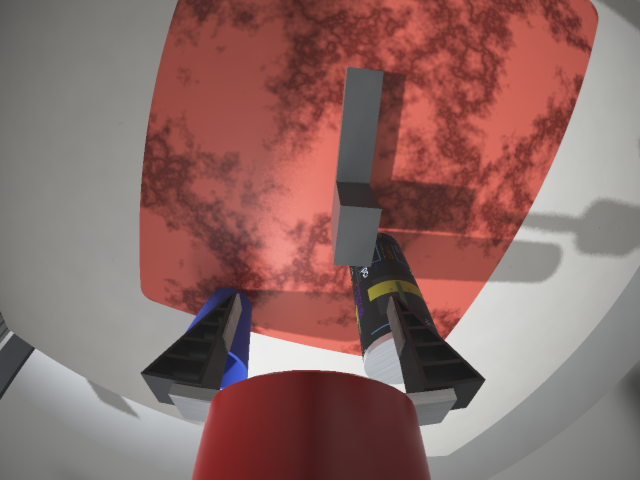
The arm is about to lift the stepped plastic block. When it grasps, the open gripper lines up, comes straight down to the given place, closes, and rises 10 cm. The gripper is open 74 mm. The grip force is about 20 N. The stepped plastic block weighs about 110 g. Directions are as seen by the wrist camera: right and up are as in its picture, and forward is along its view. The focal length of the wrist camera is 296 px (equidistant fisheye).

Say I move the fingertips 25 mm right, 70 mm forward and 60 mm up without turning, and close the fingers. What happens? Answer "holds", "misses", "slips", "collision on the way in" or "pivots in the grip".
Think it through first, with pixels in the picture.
Open fingertips: [299, 199] and [399, 202]
Their height above the table: 48 mm
Way in: clear.
The fingers overlap it by 21 mm from their tips.
Width at the pads: 29 mm
Once gripped, the pads press on it head-on.
Weight: about 110 g
Center of mass: [354, 189], 1 mm horizontally from the middle of where it's gripped
The pads can hold that.
Answer: holds

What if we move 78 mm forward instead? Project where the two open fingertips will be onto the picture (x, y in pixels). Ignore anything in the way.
[267, 280] and [365, 282]

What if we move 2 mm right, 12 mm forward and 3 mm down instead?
[249, 302] and [385, 304]

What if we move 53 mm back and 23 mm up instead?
[197, 264] and [425, 269]

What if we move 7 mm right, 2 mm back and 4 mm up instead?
[253, 294] and [403, 296]

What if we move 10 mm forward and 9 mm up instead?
[245, 281] and [384, 284]

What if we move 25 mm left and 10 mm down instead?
[197, 318] and [338, 325]

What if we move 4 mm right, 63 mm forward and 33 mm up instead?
[269, 237] and [374, 239]

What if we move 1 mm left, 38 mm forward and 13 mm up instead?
[253, 268] and [372, 270]
